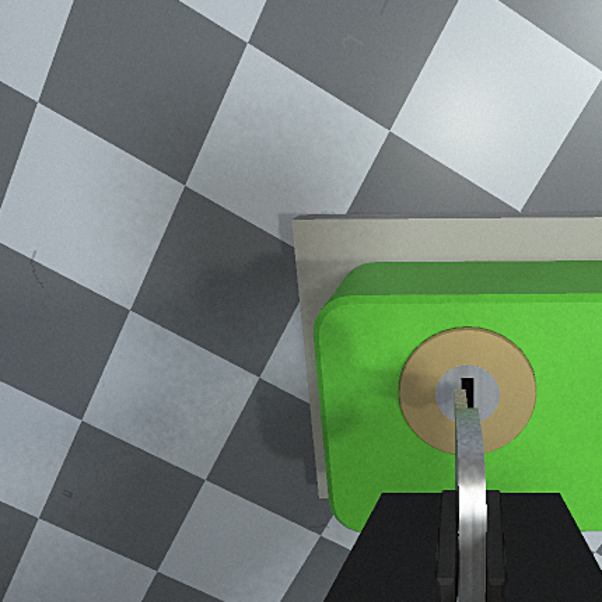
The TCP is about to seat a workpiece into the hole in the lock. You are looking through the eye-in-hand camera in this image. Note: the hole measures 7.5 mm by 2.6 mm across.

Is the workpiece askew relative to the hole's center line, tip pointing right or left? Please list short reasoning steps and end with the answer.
Tip at (459, 401)
50 mm back along its center line: (471, 535)
If it were straight, that would be at (455, 561)
The difference has a component of 14.8 px right
At about 8.02 px/mm, that's 14.8 / 8.02 = 1.8 mm
Its tail end leans asin(1.8 / 50) = 2° that way, so its tip points left
Answer: left
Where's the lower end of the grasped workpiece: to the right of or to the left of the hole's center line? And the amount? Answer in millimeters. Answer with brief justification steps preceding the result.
Tip at (459, 401), hole at (467, 394)
Gap along the axis ≈ 3.9 mm
Pushed straight in, it lands at (459, 393)
Its miss has a component of 7.8 px left
Scale that way ≈ 4.96 px/mm
Offset = 7.8 / 4.96 = 1.6 mm
Answer: left, 1.6 mm
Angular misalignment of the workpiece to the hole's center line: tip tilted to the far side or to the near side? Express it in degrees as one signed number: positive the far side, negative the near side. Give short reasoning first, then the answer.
Tip at (459, 401)
50 mm back along its center line: (471, 535)
If it were straight, that would be at (455, 561)
The difference has a component of 25.3 px to the near side
At about 6.74 px/mm, that's 25.3 / 6.74 = 3.8 mm
Its tail end leans asin(3.8 / 50) = 4° that way, so its tip points to the far side
Answer: 4
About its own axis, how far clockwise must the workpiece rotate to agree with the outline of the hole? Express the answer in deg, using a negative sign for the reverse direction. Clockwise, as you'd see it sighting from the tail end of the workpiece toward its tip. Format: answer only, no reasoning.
0
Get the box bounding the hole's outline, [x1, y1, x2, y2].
[460, 377, 474, 411]
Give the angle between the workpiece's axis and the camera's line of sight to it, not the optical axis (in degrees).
19°
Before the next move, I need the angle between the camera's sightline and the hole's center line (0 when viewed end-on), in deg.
23°
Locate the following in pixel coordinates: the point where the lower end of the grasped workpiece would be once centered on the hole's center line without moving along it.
(467, 402)
